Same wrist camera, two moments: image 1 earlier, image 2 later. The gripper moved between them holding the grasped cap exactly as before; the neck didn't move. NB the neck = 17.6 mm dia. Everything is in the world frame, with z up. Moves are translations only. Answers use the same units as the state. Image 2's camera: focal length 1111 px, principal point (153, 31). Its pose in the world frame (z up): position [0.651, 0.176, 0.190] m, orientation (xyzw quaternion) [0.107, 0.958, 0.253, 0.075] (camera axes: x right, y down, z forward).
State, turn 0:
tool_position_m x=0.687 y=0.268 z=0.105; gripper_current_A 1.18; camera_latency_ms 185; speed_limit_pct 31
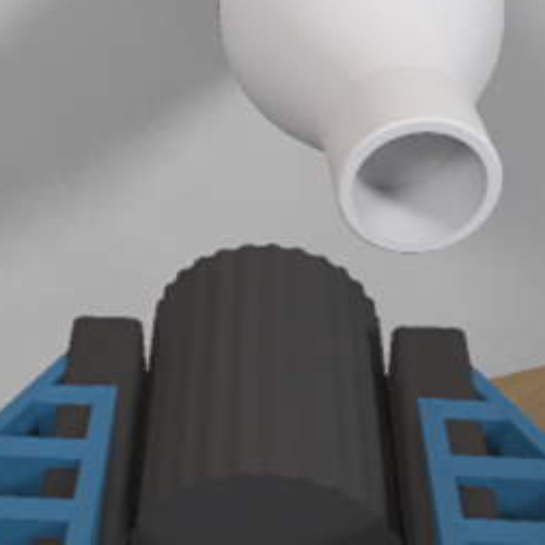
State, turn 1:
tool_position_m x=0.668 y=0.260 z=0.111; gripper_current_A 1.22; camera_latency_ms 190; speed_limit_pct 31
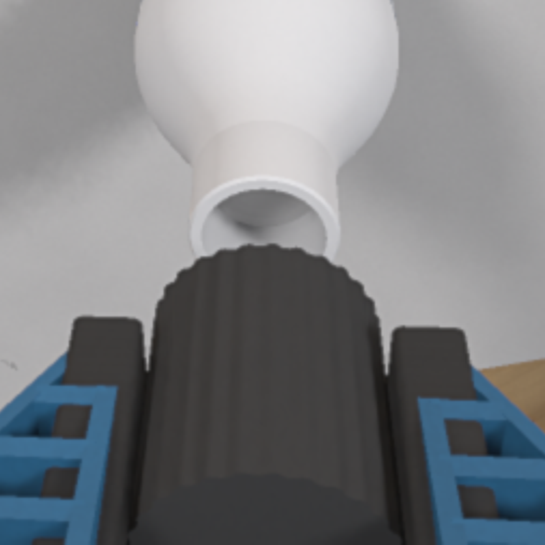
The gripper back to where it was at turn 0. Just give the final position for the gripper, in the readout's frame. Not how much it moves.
x=0.687 y=0.268 z=0.105
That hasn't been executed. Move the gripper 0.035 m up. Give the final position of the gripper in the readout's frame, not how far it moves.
x=0.668 y=0.260 z=0.146
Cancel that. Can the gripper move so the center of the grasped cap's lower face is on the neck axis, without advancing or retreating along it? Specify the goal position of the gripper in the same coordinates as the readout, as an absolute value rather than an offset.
x=0.668 y=0.258 z=0.111
